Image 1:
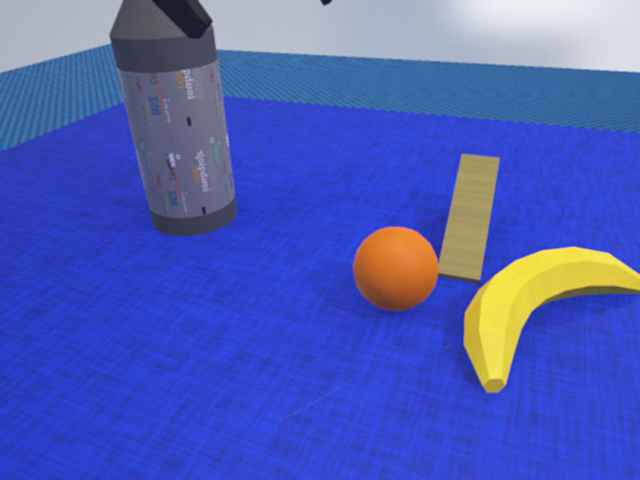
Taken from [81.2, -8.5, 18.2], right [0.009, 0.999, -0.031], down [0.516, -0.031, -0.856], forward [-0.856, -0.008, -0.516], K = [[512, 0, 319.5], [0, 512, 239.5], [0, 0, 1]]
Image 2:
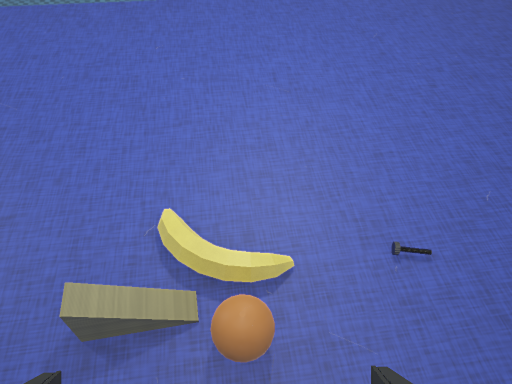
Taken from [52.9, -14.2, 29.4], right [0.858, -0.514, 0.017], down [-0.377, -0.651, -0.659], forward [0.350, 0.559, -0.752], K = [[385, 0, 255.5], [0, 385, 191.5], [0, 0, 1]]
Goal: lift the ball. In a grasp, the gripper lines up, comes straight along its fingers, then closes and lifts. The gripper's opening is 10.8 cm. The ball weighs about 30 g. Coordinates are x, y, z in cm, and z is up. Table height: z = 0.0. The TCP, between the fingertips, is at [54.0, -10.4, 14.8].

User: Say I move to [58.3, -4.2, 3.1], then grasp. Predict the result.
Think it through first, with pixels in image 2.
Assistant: Open fingertips: [165, 316] and [317, 314]
Their height above the table: 3.1 cm
Way in: clear.
The fingers overlap it by 2.0 cm from their tips.
Width at the pads: 4.3 cm
Once gripped, the pads press on it about 10° from head-on.
Weight: about 30 g
Center of mass: [242, 327]
The pads can hold that.
Answer: It's held firmly, and lifts cleanly.

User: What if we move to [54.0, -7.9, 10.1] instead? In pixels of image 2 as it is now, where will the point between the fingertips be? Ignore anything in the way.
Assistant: [199, 363]

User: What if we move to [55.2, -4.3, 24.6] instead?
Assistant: [129, 30]
